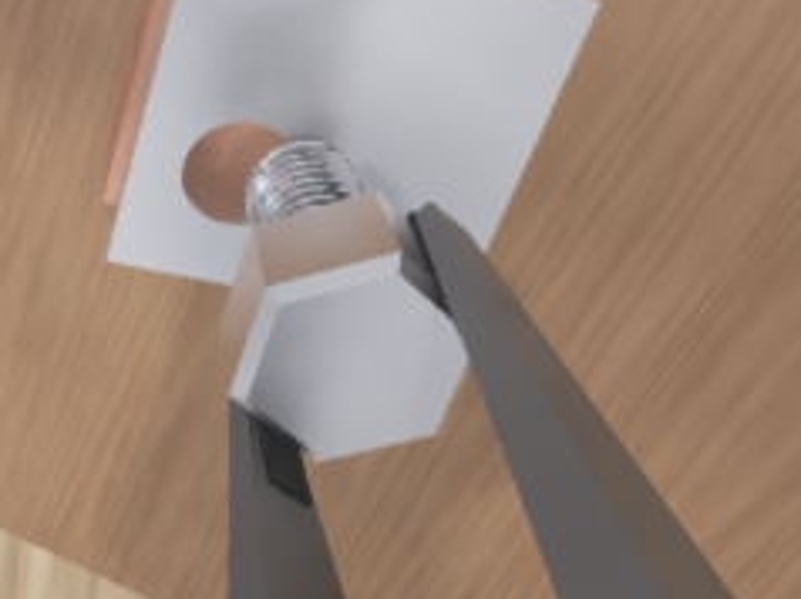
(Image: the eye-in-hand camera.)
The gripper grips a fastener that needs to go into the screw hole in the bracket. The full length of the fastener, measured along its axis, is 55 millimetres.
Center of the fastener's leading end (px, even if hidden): (301,190)
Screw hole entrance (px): (239,174)
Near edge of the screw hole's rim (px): (228,123)
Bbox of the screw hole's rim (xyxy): [181, 122, 298, 224]
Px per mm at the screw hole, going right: 5.5
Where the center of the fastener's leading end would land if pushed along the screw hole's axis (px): (295,161)
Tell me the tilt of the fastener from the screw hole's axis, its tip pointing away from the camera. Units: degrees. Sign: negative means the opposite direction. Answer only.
+1
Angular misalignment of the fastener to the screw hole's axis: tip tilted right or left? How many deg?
Left, 2 degrees
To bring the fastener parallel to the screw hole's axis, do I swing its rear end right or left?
Left
